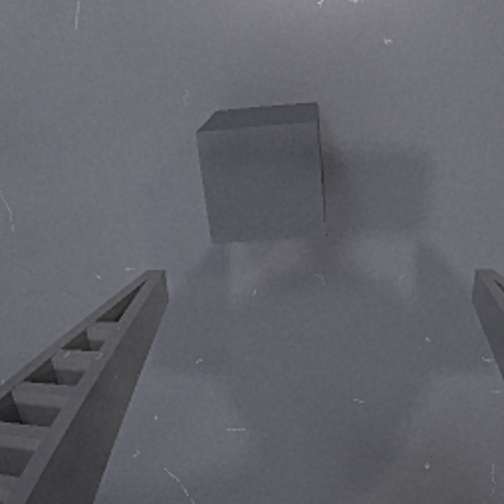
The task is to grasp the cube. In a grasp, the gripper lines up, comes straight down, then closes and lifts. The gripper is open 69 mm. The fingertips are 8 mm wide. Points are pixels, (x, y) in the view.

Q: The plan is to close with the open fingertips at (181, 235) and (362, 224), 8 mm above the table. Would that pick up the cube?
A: No.
